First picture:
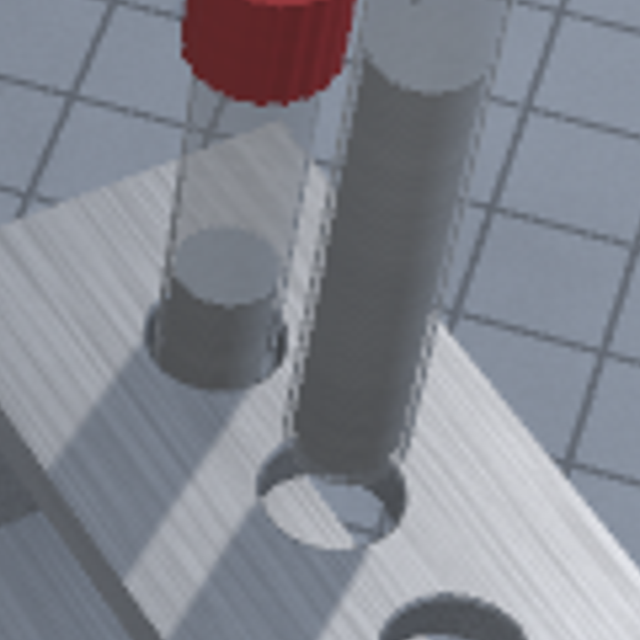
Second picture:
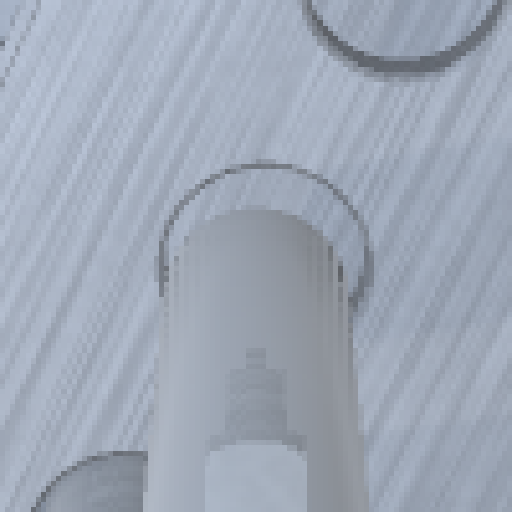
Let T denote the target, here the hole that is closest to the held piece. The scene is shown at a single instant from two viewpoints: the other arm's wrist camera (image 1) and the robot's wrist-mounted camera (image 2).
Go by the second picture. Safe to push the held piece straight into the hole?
Yes. It's lined up and straight, so slide it straight in.
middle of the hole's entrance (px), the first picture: x=331, y=490
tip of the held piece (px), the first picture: x=344, y=441
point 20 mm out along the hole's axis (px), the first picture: x=367, y=321
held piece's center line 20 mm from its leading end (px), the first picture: x=381, y=268
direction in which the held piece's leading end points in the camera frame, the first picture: [0.02, 0.60, 0.80]
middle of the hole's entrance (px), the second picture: x=265, y=268
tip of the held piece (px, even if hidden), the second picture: x=256, y=293
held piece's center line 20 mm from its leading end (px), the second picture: x=256, y=395
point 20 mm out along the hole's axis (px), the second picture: x=266, y=365
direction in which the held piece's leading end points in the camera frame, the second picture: [0.00, -0.19, 0.98]
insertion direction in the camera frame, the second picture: [0.00, -0.19, 0.98]
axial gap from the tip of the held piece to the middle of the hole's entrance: 5.5 mm
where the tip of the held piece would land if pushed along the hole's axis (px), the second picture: x=255, y=269
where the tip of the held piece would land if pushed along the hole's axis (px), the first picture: x=335, y=486

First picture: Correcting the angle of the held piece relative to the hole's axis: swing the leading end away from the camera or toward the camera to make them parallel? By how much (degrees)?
0°
